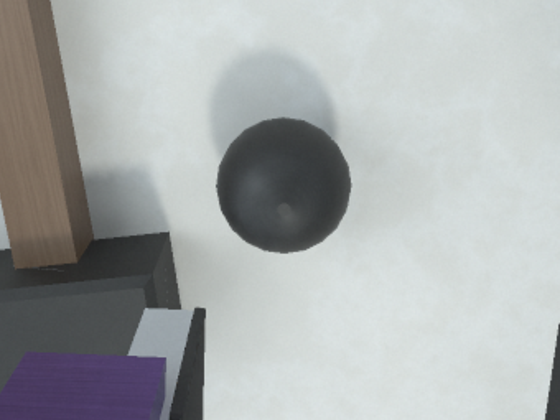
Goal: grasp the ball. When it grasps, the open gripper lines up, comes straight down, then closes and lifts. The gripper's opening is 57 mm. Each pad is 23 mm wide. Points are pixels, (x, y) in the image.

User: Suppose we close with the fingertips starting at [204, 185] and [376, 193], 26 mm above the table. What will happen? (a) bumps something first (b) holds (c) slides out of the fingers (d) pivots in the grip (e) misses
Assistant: b
